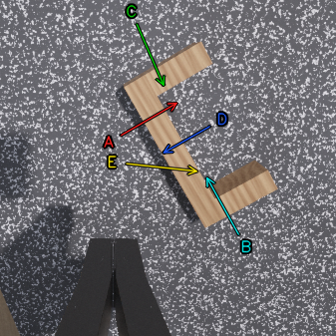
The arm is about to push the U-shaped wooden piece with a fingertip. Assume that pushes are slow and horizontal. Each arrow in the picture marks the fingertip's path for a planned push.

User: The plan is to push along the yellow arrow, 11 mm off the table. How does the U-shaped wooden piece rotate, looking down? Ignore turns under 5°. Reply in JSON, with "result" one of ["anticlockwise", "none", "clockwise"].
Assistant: {"result": "anticlockwise"}

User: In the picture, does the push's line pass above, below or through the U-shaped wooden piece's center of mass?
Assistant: Below it

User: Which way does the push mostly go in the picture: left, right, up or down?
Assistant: right

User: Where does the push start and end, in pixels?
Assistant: From (126, 163) to (196, 171)
